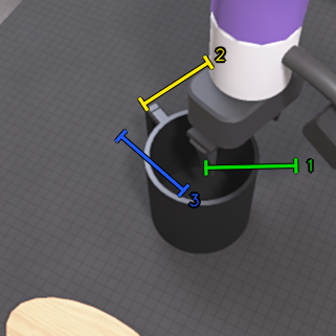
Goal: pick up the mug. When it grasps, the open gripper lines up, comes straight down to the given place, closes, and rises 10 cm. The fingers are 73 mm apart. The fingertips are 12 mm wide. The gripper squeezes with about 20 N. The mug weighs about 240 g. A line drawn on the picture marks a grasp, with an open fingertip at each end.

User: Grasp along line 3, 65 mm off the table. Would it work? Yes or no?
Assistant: Yes
